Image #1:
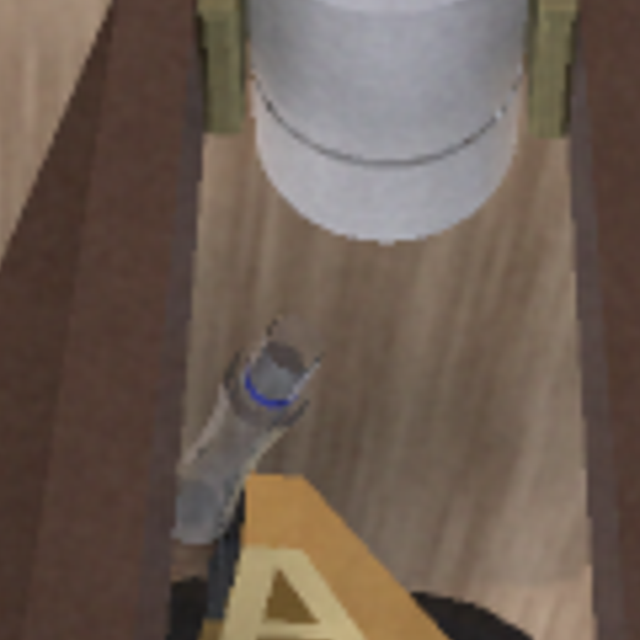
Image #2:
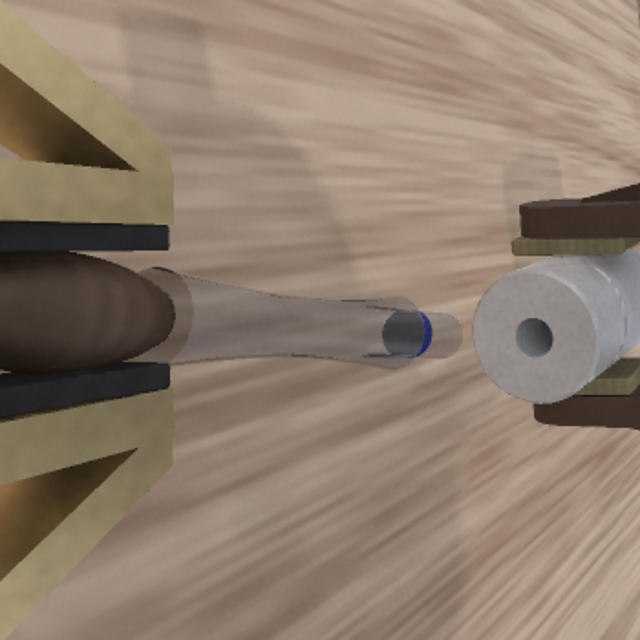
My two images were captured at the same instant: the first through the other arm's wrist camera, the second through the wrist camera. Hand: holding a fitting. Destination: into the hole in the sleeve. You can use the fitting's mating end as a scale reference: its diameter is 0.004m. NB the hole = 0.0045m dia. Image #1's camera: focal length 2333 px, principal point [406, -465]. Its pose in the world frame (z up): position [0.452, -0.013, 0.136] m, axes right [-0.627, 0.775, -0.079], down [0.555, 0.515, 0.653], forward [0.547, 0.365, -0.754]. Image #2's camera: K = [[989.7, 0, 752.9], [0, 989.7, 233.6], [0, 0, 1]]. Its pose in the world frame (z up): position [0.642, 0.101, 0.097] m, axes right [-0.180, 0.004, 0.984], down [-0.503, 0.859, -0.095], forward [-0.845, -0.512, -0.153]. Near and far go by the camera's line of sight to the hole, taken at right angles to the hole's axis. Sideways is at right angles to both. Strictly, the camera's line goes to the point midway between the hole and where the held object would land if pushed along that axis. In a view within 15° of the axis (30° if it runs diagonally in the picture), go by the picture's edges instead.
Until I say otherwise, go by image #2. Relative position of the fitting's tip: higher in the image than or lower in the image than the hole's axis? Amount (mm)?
Higher, 4.2 mm
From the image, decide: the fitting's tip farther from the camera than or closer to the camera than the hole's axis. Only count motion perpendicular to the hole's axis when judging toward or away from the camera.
Closer
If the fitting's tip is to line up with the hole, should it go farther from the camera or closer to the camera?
Farther
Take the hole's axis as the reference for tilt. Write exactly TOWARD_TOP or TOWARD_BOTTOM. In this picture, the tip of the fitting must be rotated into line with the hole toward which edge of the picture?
TOWARD_TOP
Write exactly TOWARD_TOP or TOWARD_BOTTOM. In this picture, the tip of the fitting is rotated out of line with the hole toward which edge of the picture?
TOWARD_BOTTOM
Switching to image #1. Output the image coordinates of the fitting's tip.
[294, 343]
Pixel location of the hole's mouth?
[386, 125]
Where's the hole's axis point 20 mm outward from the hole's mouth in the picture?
[384, 288]
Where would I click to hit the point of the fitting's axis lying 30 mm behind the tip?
[195, 501]
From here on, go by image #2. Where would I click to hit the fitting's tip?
[443, 336]
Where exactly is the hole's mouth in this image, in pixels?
[534, 337]
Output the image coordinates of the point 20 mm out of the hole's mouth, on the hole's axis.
[442, 389]
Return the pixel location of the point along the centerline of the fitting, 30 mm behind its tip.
[156, 318]
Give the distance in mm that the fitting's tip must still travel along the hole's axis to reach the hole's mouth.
23.0 mm
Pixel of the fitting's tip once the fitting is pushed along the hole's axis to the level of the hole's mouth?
[549, 286]
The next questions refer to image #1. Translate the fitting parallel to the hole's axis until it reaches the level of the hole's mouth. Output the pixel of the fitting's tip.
[286, 159]
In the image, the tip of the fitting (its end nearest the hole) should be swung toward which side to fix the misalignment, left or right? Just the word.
left
